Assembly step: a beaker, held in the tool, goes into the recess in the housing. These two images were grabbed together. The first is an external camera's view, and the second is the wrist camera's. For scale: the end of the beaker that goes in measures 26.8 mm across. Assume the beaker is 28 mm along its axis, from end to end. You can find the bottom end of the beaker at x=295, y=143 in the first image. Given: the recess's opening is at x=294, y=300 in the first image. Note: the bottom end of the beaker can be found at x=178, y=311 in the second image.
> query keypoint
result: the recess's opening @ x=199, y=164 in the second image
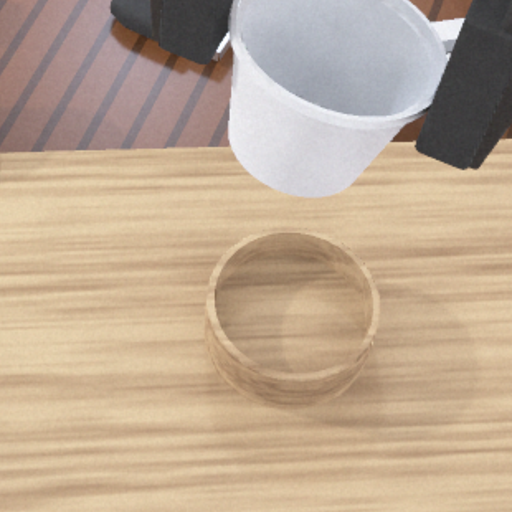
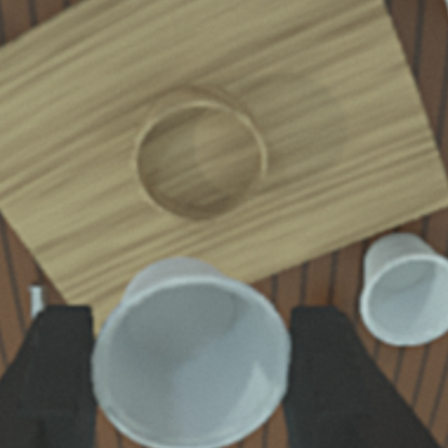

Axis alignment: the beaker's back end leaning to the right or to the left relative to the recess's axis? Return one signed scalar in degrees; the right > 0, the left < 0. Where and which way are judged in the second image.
7
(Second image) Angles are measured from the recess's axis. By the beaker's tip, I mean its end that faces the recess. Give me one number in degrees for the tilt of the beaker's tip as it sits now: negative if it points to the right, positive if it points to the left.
+7°
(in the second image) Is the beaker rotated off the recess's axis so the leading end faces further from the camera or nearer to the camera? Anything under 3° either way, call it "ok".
Further
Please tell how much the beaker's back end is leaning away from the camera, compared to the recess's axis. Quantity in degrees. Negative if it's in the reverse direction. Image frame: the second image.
-11
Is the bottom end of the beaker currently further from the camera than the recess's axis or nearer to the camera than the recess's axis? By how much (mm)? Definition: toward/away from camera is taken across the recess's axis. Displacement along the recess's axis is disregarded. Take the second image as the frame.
Further, 6.5 mm
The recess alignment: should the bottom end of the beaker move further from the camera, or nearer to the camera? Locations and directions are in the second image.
Nearer
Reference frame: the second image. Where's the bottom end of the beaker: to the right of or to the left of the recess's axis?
Left
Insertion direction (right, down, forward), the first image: [-0.06, 0.54, 0.84]
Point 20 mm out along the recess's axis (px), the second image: x=200, y=192
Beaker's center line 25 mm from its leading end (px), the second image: x=191, y=363
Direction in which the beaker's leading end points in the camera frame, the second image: [-0.08, -0.50, 0.86]
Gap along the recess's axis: 69.7 mm
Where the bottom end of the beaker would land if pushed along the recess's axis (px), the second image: x=182, y=183
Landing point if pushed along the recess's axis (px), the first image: x=264, y=314
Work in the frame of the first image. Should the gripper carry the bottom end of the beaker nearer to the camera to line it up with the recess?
No
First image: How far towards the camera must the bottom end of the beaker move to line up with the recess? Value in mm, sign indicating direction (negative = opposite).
-5.4
